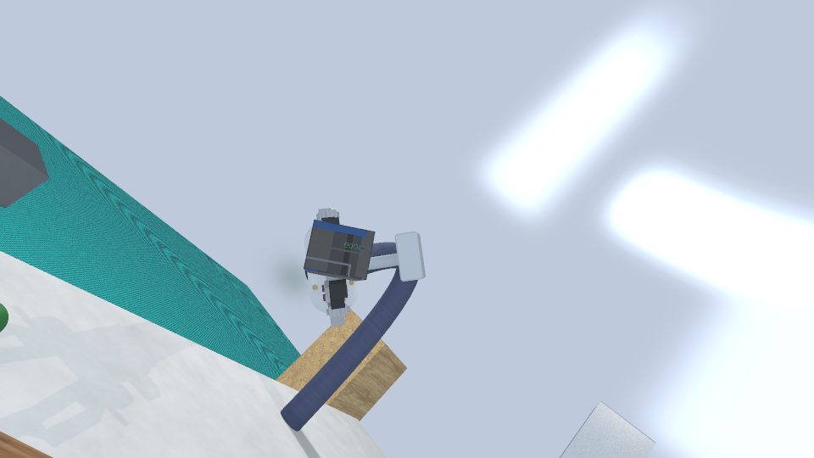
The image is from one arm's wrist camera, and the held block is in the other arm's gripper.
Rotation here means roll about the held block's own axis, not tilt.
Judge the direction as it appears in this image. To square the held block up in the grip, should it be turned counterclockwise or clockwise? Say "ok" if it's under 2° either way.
Counterclockwise
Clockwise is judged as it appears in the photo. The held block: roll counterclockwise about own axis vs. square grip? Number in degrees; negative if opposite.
-18
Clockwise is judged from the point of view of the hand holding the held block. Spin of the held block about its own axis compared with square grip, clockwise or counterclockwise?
Counterclockwise
